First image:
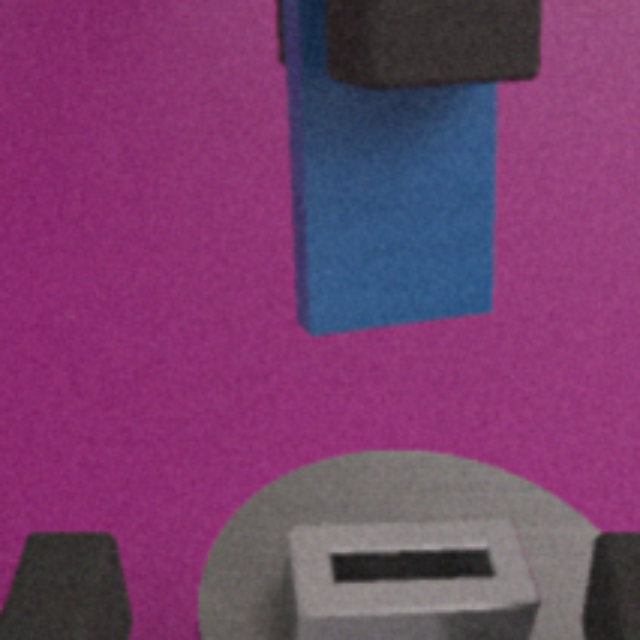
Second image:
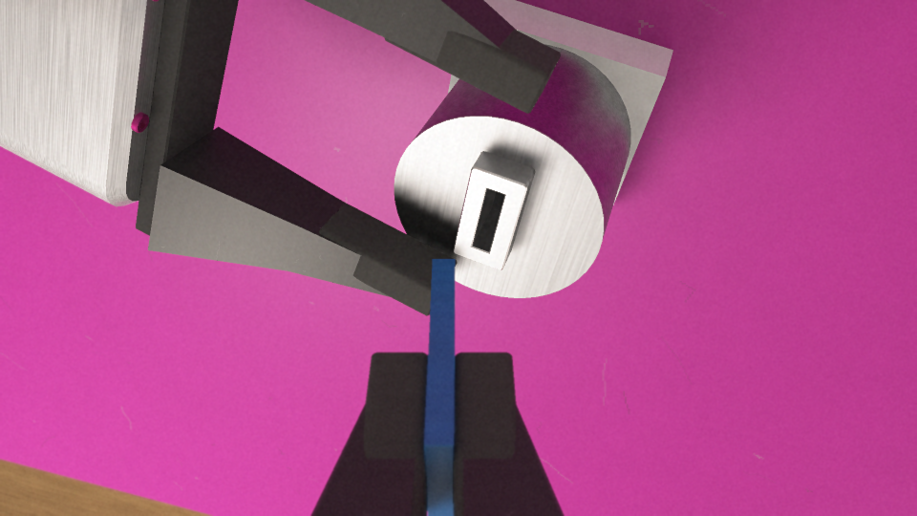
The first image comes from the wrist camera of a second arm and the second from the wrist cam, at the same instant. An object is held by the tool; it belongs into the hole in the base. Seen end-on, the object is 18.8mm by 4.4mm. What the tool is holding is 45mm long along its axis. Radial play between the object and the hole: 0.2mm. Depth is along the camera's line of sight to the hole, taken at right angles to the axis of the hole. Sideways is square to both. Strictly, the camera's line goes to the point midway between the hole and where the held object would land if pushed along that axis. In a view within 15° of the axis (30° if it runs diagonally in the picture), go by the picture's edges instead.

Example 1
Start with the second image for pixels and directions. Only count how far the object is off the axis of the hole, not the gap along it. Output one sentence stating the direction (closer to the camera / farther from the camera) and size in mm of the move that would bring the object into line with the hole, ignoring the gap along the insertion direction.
Move it 6.9 mm farther from the camera.
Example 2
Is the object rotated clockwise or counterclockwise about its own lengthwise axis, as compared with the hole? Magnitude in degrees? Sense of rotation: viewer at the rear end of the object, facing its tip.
counterclockwise, 11°
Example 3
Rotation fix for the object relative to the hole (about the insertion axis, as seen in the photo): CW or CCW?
CW
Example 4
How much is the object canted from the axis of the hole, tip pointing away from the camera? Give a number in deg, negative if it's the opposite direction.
+8
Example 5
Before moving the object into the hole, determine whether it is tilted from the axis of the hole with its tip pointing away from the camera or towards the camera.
away
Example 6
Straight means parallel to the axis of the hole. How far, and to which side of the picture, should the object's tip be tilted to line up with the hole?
17° to the right
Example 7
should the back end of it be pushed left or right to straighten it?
left
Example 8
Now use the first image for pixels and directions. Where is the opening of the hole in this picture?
(413, 563)
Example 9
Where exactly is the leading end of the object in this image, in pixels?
(395, 319)
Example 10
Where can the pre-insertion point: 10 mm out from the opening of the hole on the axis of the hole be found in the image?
(426, 501)
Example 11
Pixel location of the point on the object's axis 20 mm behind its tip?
(393, 108)
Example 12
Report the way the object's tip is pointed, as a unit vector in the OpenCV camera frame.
[0.01, 0.93, 0.36]
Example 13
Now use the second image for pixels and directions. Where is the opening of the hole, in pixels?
(487, 221)
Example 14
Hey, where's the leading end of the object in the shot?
(444, 294)
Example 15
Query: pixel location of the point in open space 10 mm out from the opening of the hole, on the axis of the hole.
(475, 246)
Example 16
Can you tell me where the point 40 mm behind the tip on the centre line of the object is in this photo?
(440, 458)
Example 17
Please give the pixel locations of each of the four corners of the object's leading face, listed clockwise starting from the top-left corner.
(432, 258), (455, 258), (455, 327), (434, 327)
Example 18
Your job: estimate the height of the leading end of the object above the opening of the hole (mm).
34.8 mm
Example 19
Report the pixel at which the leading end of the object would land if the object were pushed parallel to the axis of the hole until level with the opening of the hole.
(493, 200)
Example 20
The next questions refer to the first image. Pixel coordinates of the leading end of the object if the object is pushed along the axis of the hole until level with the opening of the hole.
(354, 564)
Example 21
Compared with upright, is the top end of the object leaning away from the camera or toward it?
away
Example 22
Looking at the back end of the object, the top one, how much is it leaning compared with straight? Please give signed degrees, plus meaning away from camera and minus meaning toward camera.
+16°
